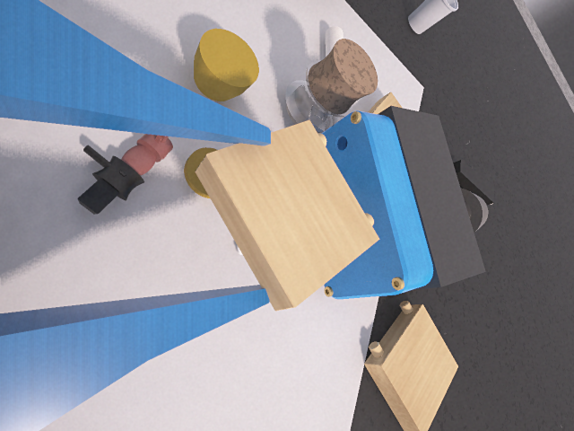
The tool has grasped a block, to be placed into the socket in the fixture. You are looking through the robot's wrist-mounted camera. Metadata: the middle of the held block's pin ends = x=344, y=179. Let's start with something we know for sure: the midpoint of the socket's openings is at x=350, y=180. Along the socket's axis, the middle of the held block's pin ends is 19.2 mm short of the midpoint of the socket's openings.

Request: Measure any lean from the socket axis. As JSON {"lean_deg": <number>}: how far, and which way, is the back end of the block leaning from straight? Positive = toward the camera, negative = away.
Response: {"lean_deg": 6.4}
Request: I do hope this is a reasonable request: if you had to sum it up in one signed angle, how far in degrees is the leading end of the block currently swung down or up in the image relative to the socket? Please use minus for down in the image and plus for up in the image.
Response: +19.0°
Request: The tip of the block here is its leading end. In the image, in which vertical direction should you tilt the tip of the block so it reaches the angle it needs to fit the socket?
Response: Down
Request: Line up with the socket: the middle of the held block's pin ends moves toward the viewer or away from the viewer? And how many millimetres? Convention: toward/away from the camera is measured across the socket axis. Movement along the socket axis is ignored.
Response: Away, 14.5 mm
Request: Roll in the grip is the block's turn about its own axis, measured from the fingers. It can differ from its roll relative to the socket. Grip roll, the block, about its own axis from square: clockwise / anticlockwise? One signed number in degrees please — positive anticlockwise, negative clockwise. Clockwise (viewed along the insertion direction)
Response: +20.2
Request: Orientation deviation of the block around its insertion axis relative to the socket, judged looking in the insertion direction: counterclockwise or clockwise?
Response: counterclockwise
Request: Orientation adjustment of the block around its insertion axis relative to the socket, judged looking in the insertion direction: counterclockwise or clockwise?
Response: clockwise
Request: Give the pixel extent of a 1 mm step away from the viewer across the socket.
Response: 1.4
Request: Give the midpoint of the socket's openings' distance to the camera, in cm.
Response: 18.5 cm
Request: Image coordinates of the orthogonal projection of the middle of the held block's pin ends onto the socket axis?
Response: x=323, y=180
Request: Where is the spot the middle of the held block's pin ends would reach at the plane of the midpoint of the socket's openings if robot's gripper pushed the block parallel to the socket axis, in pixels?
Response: x=371, y=179
